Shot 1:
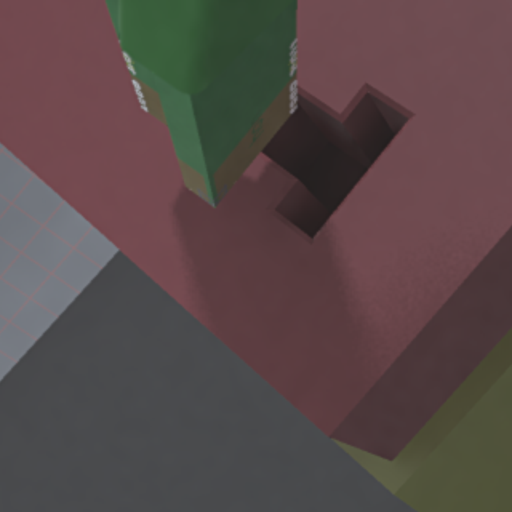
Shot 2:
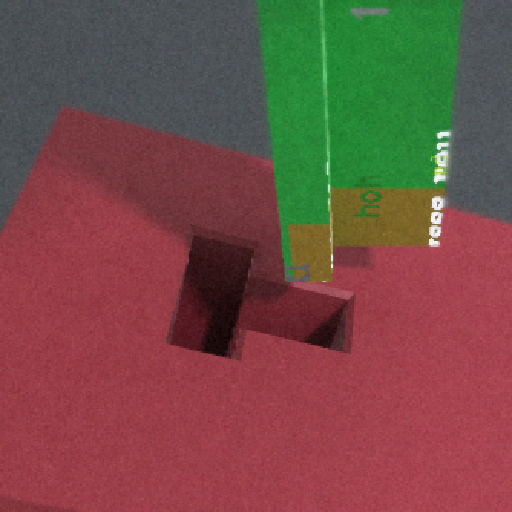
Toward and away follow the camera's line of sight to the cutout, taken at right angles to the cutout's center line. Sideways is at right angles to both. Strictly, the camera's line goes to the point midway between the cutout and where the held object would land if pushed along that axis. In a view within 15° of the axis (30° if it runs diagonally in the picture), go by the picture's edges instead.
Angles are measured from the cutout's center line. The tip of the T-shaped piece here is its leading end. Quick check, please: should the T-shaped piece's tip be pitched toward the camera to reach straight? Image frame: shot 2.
Yes
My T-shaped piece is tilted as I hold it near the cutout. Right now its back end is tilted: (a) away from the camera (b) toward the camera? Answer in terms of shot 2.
b
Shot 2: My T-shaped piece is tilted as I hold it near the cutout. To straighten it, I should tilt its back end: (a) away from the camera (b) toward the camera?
a
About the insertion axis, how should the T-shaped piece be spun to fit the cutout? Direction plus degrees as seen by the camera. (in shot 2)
CW 4°
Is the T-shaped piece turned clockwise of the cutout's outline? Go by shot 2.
No.
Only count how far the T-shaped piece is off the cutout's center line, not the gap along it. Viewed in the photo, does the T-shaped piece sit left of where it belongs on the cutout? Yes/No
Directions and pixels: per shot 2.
No
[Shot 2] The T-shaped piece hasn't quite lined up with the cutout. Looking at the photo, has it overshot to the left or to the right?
It has overshot to the right.
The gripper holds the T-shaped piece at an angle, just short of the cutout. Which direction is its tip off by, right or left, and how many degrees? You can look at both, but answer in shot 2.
Right, 13 degrees
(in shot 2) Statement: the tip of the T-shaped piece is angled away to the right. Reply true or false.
true
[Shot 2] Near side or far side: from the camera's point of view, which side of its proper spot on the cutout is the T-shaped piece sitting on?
Far side
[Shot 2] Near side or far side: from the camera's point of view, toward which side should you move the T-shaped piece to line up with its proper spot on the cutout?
Near side
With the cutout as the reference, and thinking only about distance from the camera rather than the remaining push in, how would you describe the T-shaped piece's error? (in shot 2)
Further from the camera than the target
